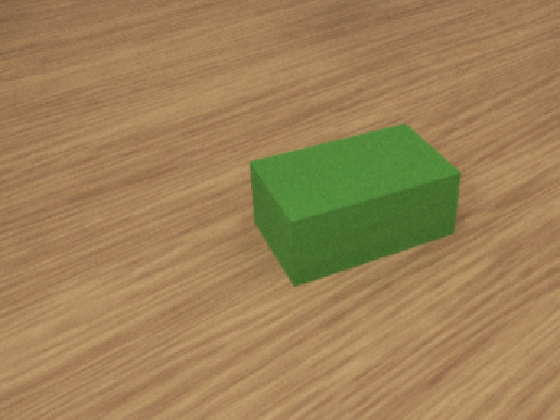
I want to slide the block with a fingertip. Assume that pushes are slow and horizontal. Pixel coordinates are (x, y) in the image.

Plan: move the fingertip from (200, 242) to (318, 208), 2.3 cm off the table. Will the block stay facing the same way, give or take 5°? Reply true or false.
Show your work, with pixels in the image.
In the image, it goes mostly right.
The center of mass is at (354, 198).
The push's line passes through the center of mass.
Pushing right, through the center of mass, slides it with almost no turn.
Answer: true
